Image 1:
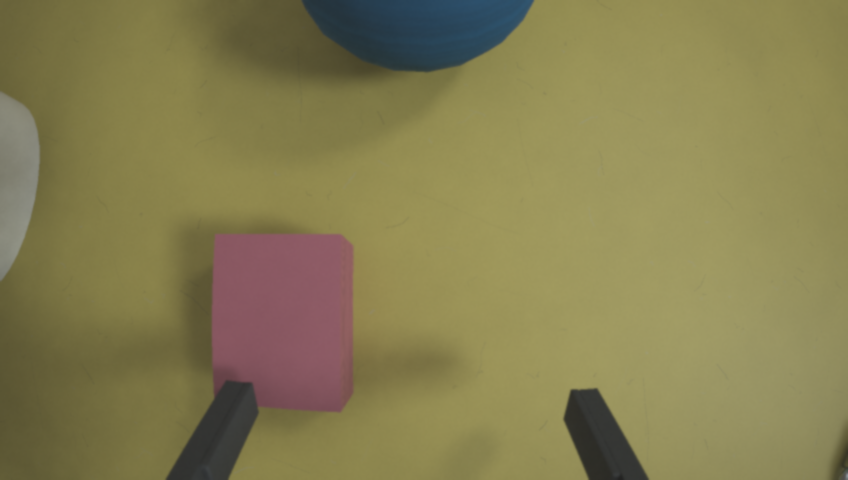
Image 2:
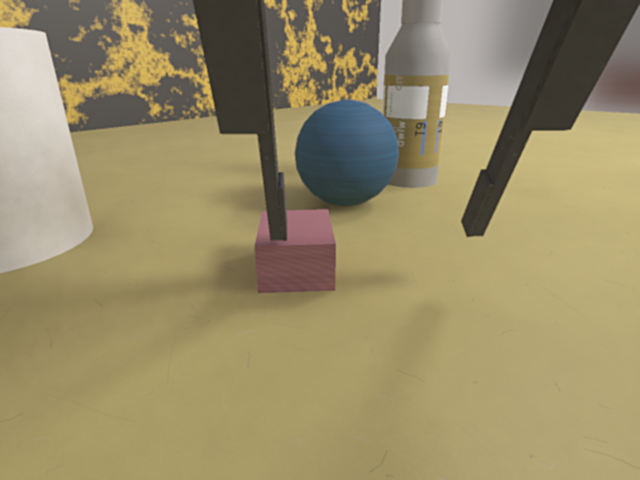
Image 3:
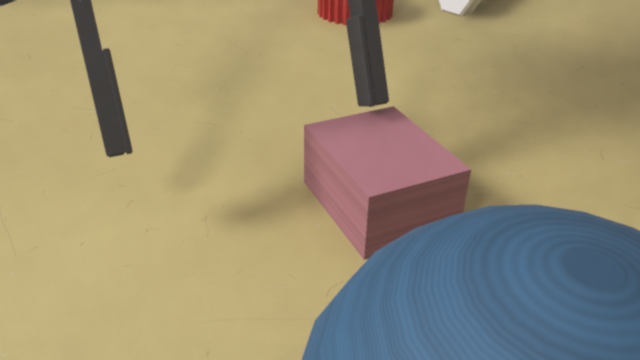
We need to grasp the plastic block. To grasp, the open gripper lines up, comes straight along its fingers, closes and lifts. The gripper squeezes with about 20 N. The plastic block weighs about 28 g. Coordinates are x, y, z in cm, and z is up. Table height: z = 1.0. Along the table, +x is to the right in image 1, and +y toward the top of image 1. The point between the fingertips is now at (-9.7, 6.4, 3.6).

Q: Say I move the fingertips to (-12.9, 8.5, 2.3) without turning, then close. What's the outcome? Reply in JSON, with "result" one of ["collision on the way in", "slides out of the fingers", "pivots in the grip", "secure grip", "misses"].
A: {"result": "secure grip"}

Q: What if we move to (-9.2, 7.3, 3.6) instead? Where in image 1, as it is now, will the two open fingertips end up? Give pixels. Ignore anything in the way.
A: (275, 361) and (586, 365)

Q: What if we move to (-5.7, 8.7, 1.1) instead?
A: (425, 300) and (656, 299)
